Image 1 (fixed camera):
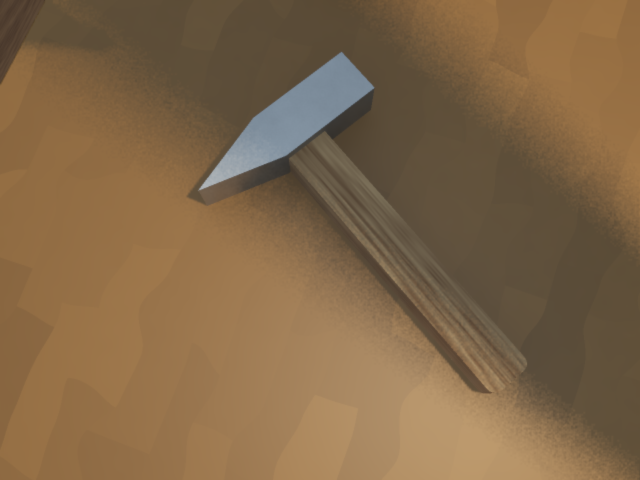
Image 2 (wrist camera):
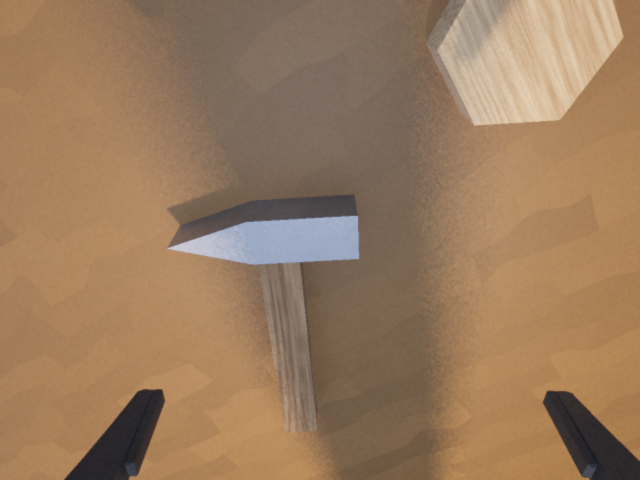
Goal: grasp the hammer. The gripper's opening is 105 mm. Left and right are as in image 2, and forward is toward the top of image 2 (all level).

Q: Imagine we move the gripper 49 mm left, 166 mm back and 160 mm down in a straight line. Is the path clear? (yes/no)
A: no
